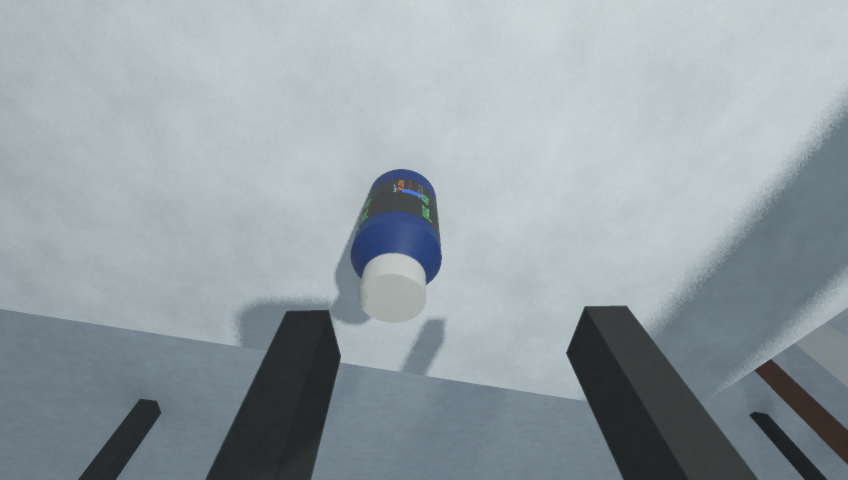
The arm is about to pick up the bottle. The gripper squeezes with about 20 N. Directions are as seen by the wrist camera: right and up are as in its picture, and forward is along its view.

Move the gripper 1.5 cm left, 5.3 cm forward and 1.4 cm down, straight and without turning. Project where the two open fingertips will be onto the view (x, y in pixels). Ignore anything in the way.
[337, 326] and [493, 324]

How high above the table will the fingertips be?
7.5 cm

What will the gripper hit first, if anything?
Nothing
